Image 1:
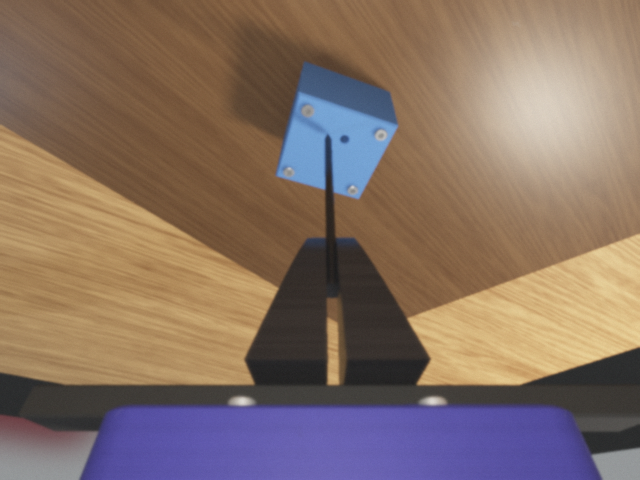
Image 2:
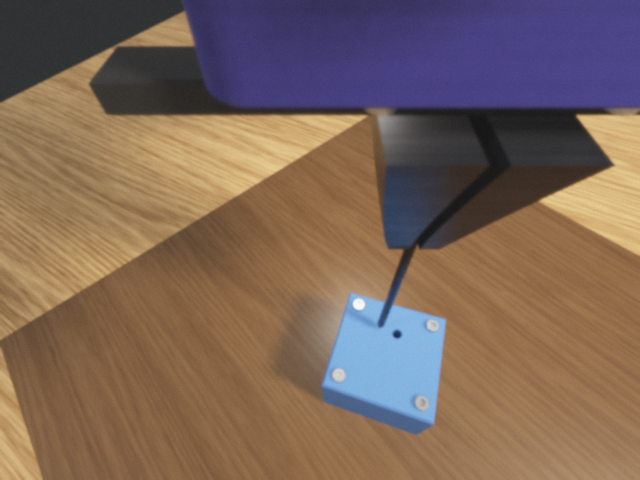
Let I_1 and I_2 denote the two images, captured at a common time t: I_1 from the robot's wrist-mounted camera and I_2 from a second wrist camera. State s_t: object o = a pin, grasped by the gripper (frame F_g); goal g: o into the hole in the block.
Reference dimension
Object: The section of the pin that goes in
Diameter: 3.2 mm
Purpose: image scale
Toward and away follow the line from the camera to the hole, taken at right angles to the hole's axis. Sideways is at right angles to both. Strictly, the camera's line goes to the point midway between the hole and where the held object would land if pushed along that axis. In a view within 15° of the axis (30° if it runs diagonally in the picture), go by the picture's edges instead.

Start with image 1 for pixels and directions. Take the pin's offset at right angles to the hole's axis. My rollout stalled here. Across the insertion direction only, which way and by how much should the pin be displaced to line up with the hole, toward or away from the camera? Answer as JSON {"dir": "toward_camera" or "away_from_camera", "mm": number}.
{"dir": "away_from_camera", "mm": 2.8}

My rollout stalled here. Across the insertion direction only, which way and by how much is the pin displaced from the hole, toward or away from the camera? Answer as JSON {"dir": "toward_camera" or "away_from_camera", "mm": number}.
{"dir": "toward_camera", "mm": 2.8}

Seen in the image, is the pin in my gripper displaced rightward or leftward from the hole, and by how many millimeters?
Leftward, 7.1 mm

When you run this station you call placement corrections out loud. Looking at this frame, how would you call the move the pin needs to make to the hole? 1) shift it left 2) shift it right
2

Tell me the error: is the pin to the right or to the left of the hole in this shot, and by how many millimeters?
To the left, 7.1 millimeters

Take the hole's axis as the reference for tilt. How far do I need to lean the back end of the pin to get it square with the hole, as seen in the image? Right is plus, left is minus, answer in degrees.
-2°
